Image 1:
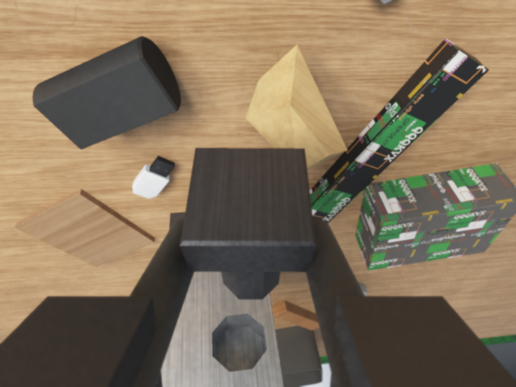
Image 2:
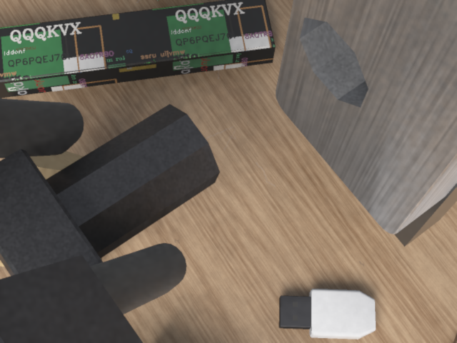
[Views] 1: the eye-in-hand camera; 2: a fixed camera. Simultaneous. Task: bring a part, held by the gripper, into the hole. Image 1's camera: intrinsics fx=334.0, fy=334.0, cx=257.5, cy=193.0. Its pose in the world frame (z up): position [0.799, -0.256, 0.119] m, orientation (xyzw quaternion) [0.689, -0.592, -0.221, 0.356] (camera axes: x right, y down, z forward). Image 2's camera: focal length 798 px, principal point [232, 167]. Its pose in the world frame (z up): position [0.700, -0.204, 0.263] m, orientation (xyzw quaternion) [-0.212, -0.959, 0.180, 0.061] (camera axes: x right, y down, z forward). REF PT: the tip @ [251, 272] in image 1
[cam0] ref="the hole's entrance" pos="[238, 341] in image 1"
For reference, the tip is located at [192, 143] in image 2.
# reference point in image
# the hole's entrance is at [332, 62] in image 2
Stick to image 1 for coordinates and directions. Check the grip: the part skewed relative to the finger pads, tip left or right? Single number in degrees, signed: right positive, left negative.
0
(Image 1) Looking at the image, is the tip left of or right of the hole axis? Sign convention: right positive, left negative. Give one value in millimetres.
8.4
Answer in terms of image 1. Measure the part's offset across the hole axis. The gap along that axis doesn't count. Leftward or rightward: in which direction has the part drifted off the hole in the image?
Rightward
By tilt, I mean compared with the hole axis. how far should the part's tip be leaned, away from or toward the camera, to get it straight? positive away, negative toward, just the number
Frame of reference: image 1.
-4°
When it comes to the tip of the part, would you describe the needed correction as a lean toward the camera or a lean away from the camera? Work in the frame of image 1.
Toward
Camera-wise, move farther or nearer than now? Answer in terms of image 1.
Nearer
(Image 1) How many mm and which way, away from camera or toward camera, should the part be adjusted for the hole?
16.3 mm toward the camera.
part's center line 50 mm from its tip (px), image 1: [249, 212]
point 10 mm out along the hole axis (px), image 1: [238, 334]
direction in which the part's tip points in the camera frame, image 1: [-0.01, 0.60, 0.80]
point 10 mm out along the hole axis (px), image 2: [305, 80]
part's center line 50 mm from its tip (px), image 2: [46, 236]
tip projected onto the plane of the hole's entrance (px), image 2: [306, 68]
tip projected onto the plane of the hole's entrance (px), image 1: [252, 309]
